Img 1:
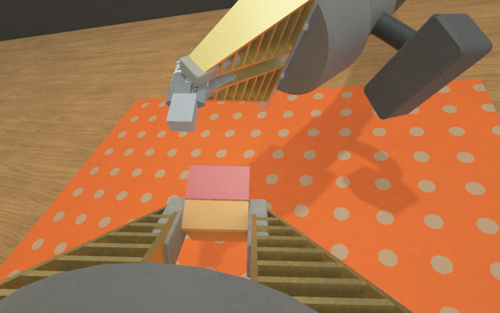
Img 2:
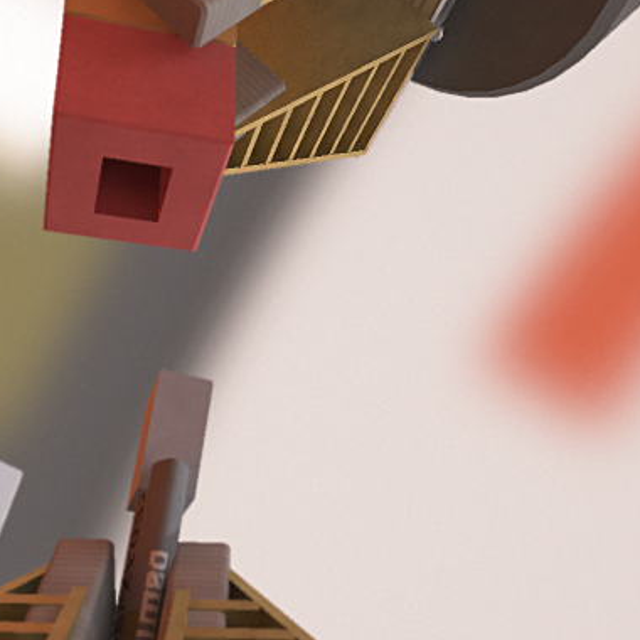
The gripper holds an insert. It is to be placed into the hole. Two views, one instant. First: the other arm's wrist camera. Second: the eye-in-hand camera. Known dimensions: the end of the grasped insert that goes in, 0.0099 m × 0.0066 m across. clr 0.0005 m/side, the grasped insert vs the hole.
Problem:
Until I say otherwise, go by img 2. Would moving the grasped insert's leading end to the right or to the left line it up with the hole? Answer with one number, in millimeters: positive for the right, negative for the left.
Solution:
-6.8
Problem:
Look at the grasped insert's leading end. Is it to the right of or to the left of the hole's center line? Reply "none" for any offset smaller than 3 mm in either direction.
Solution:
Right
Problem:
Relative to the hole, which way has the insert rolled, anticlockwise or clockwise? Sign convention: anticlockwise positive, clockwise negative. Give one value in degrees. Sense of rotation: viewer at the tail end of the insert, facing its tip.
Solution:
-1
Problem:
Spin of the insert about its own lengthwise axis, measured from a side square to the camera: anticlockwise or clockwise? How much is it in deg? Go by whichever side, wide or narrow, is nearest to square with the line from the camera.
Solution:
7° clockwise
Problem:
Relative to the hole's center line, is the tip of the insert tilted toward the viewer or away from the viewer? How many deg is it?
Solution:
1° away
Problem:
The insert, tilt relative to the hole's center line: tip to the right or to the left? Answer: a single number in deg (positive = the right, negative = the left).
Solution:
7
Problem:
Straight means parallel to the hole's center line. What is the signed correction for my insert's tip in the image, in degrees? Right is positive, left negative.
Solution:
-7°
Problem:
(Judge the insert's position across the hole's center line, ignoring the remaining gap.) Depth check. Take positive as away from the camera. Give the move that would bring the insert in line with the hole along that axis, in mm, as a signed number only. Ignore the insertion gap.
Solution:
-17.7
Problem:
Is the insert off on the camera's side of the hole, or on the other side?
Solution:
the other side
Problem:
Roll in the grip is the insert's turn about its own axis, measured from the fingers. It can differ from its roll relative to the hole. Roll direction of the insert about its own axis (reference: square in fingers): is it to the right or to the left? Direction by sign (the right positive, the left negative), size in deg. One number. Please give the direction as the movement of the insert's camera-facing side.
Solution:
14
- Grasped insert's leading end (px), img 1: (180, 126)
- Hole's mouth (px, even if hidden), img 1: (221, 174)
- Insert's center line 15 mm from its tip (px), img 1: (186, 99)
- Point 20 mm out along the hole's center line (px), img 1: (225, 131)
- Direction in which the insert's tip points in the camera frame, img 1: [-0.02, 0.83, -0.56]
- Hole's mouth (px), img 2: (131, 191)
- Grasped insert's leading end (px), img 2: (179, 389)
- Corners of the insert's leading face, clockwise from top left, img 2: (161, 368), (212, 380), (196, 409), (149, 398)
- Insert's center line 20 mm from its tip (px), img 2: (152, 545)
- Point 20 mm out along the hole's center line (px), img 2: (121, 351)
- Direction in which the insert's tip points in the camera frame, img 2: [0.12, -0.90, 0.42]
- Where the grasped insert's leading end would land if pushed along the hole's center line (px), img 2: (184, 275)
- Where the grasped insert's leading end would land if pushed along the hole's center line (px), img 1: (174, 164)
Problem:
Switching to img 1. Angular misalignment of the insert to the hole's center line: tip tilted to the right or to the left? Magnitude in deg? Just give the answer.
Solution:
2° left
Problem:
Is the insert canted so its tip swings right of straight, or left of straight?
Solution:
Left
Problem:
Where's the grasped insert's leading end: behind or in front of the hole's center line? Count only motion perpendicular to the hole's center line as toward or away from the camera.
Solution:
In front
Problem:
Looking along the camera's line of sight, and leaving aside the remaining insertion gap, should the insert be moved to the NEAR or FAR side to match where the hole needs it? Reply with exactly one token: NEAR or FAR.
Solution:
FAR
